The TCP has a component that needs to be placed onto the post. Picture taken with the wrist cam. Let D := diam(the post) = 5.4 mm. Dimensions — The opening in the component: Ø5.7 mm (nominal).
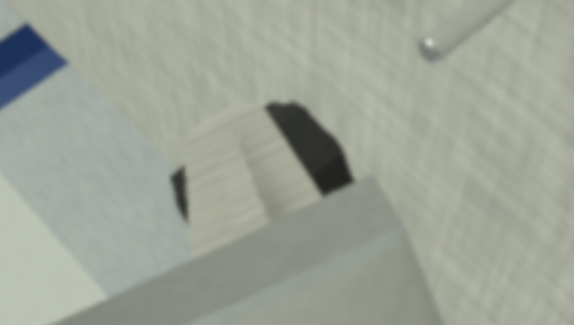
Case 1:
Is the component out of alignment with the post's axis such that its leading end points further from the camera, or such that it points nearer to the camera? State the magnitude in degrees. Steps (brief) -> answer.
If it were straight, the component would be seen about 67° from end-on
It's seen about 66° from end-on
Its back end leans 67 - 66 = 1° nearer to the camera, so its leading end points further from the camera
So: 1° further
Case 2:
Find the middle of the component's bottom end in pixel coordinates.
(312, 152)
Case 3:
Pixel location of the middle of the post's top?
(426, 52)
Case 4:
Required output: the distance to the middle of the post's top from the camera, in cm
18.5 cm
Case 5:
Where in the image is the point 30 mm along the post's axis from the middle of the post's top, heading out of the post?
(302, 148)
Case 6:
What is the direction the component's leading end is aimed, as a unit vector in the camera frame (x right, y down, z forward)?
[0.79, -0.57, 0.22]
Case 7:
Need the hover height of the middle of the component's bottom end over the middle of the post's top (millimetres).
29.0
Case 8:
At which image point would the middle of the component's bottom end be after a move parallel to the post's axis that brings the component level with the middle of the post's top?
(432, 60)
